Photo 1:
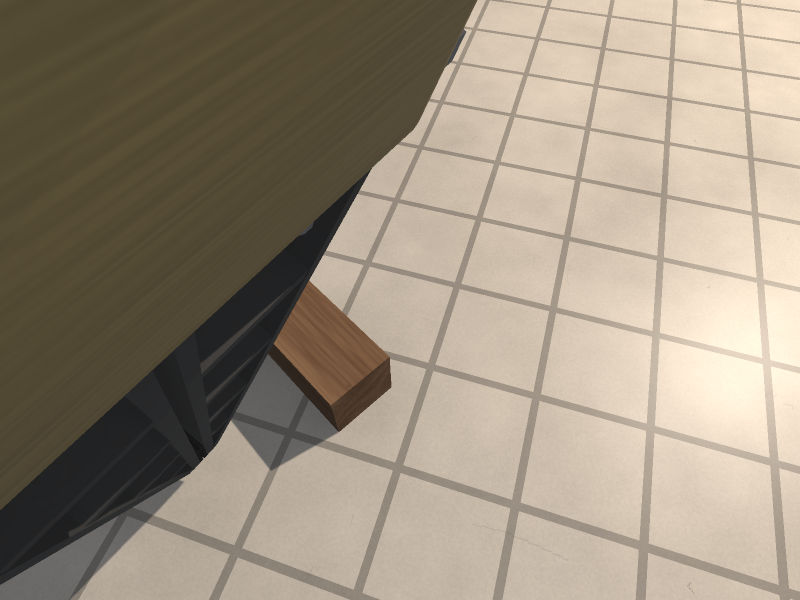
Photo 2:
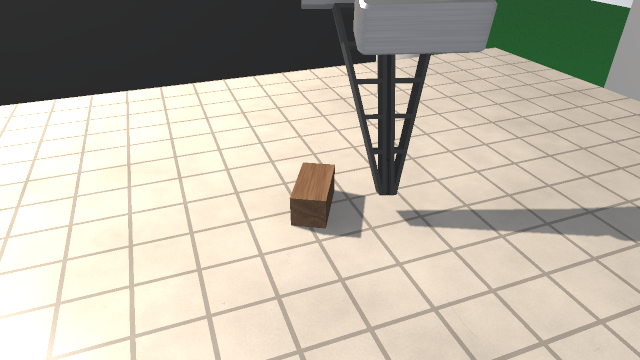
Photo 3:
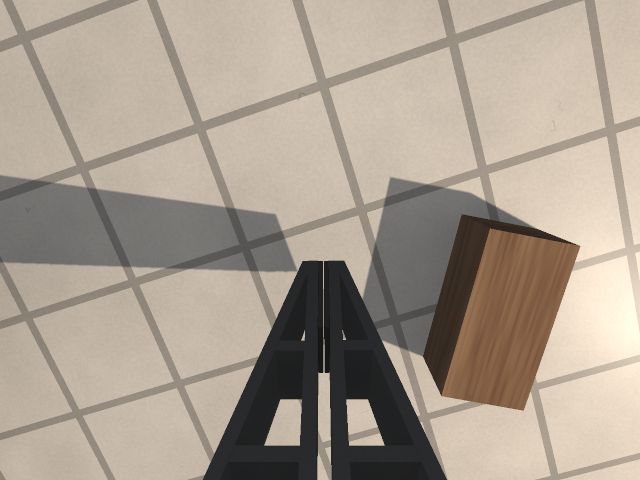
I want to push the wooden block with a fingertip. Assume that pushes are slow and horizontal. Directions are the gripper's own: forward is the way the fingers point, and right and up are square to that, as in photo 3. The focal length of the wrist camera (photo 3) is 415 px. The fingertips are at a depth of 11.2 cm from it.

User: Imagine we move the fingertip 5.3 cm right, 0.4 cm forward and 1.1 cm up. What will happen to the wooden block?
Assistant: It slides, and turns clockwise by about 40° (seen from above).

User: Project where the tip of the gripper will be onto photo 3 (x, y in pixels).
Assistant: [524, 239]

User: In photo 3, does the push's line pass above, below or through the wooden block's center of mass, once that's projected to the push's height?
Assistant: Above it
